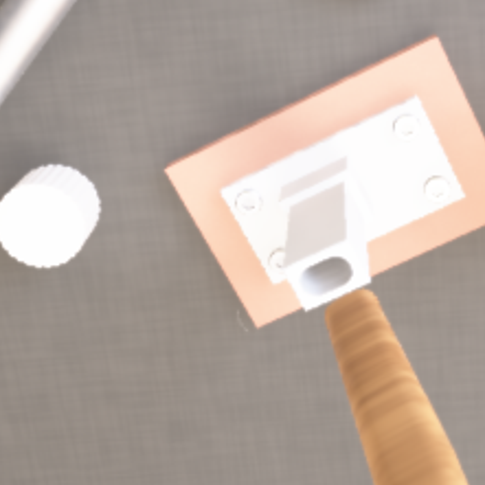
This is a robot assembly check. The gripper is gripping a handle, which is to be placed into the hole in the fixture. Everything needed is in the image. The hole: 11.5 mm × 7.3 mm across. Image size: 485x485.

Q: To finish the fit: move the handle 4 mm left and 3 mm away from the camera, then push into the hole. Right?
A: No. Tilt the handle's rear end 6° left and 9° away from the camera, pivoting on its leading end. Then make that move, and guide it straight in.
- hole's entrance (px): [326, 276]
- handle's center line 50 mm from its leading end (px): [397, 425]
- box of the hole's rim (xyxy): [298, 255, 353, 296]
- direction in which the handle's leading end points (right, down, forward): [-0.11, -0.13, 0.99]
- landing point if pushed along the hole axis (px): [346, 264]
